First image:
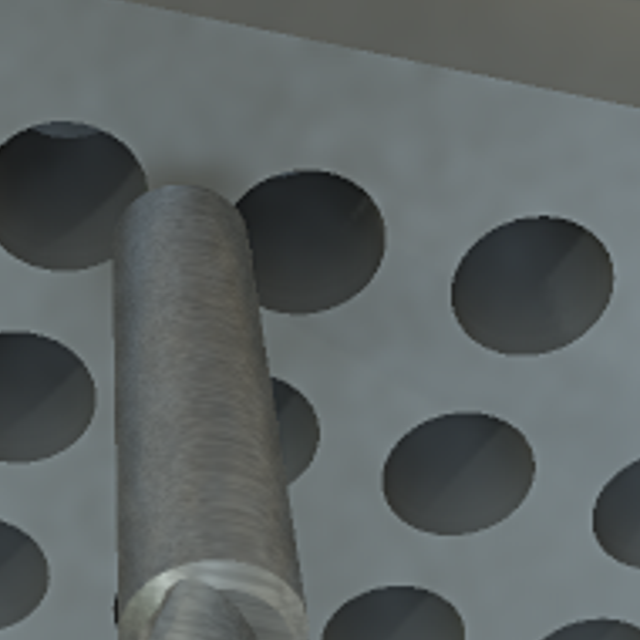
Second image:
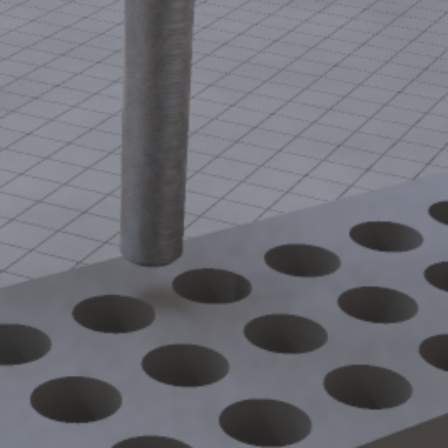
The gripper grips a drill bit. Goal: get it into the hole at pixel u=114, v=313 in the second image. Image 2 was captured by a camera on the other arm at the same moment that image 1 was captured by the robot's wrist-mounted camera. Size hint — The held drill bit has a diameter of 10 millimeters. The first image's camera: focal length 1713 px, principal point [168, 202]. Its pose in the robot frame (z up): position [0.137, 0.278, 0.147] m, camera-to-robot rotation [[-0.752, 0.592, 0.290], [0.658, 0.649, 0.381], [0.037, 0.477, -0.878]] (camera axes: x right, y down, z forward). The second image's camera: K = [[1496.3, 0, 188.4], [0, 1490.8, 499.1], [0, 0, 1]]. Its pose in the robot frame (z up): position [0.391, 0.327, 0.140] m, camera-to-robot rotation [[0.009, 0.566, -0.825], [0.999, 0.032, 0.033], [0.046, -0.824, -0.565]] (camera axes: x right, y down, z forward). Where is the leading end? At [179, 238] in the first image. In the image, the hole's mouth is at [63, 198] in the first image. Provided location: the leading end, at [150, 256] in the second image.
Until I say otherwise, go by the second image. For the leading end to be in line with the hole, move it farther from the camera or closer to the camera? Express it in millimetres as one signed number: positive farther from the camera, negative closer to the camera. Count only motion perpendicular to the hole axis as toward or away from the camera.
-6.6
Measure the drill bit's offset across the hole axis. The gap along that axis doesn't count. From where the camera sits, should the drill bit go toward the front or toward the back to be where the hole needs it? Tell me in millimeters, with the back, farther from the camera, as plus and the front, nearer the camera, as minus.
-6.6 mm
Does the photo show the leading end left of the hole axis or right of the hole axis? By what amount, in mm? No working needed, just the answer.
right, 5.5 mm
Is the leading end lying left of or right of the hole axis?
right
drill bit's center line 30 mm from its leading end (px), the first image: [201, 494]
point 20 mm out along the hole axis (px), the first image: [58, 340]
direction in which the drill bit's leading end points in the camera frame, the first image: [-0.04, -0.48, 0.88]
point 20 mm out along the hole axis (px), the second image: [116, 194]
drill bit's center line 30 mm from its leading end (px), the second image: [157, 69]
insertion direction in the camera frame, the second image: [-0.05, 0.82, 0.56]
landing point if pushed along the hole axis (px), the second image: [149, 295]
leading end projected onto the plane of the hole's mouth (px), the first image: [176, 193]
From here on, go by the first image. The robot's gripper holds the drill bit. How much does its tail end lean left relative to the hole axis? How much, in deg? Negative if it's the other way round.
0
